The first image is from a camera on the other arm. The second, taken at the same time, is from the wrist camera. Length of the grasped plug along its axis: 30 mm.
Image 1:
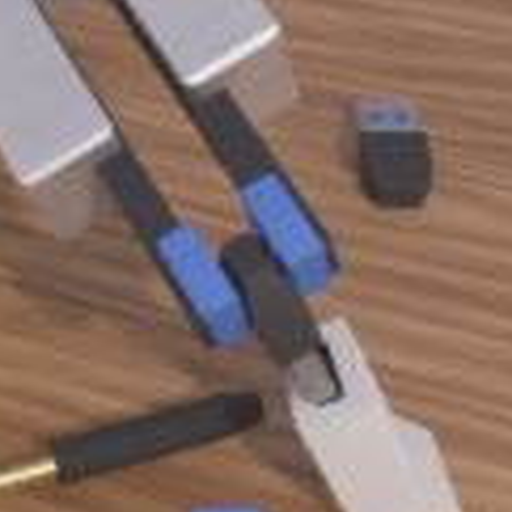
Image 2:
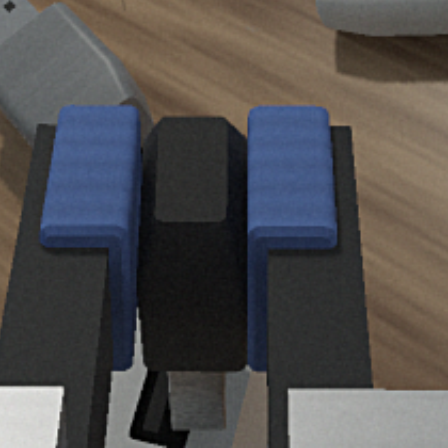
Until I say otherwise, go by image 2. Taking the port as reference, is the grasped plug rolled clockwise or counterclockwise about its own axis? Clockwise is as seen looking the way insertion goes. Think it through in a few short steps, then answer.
Across its tip, its midline runs from (173, 363) to (226, 363)
Matched to the port, that would run from (174, 357) to (226, 369)
So it's rolled about 13° counterclockwise
So: Counterclockwise
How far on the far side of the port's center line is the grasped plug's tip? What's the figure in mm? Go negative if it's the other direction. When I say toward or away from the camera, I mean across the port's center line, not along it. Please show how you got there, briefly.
Image 2: tip at (200, 363), port at (175, 376)
Image 1: tip at (308, 377), port at (322, 374)
Let g be the gap along the axis, d the offset away from image 2's camera, and s the offset to the right in image 2
s ≈ 2.2 mm
In image 2 it looks 0.9 mm out along the axis: 0.45 g + 0.89 d - 0.01 s = 0.9
In image 1 it looks 0.5 mm out along the axis: 0.66 g - 0.74 d - 0.13 s = 0.5
Solving: g = 1.5 mm, d = 0.3 mm
So: 0.3
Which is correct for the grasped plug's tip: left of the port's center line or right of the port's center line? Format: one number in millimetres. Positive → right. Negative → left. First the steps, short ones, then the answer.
Tip at (200, 363), port at (175, 376)
Gap along the axis ≈ 1.5 mm
Pushed straight in, it lands at (200, 371)
Its miss has a component of 25.7 px right
Scale that way ≈ 11.76 px/mm
Offset = 25.7 / 11.76 = 2.2 mm
So: 2.2
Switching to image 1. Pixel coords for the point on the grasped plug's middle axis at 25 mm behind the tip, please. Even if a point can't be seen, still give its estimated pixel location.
(255, 277)
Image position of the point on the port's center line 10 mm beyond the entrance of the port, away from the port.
(302, 335)
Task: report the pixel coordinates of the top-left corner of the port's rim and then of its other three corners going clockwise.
(299, 351), (327, 340), (346, 397), (316, 408)
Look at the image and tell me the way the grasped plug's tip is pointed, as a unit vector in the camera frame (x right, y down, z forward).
[0.42, 0.64, 0.64]
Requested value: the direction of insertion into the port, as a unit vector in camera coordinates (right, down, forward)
[0.42, 0.64, 0.64]
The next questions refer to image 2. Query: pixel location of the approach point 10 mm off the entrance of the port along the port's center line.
(171, 318)
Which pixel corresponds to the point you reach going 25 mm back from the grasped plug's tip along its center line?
(193, 203)
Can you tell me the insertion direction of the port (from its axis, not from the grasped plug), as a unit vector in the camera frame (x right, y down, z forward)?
[0.01, 0.70, 0.71]
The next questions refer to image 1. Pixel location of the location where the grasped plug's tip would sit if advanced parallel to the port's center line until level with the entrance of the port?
(311, 382)
